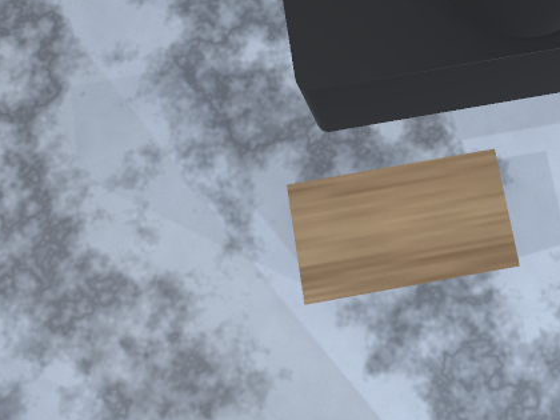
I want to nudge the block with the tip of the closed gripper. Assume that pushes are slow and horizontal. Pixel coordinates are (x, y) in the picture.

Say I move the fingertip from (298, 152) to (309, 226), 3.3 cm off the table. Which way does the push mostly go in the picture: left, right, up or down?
down

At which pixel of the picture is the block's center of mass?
(400, 231)

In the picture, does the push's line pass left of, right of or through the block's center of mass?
Left of it

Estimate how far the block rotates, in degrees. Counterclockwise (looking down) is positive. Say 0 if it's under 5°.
20
